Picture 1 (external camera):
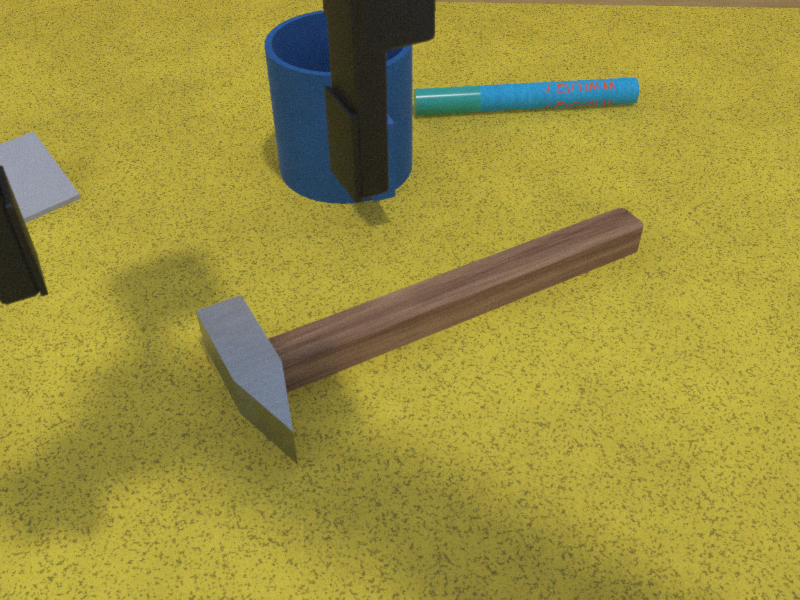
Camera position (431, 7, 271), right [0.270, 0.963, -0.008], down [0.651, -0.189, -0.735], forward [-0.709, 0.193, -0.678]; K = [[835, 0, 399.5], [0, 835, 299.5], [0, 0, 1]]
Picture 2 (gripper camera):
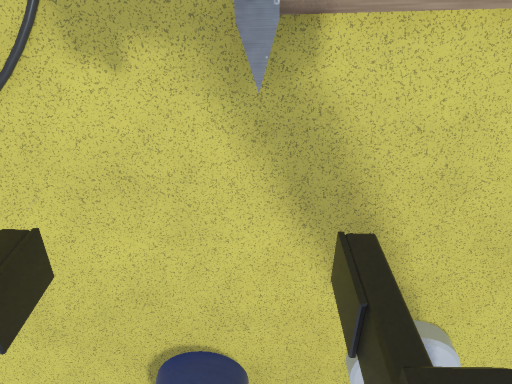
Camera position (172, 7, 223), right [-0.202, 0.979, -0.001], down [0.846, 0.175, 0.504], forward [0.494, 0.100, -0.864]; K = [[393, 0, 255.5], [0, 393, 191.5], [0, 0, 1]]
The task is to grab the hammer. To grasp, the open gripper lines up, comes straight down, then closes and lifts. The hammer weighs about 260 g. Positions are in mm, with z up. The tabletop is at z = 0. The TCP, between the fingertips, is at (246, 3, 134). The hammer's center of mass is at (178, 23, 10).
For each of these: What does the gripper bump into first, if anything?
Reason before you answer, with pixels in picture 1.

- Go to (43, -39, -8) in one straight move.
Path of the gripper's tip: (201, 228) to (130, 228)
Height above the table: 134 mm to -8 mm
After 239 mm, a finger hits the table at (202, 198).
Answer: The table
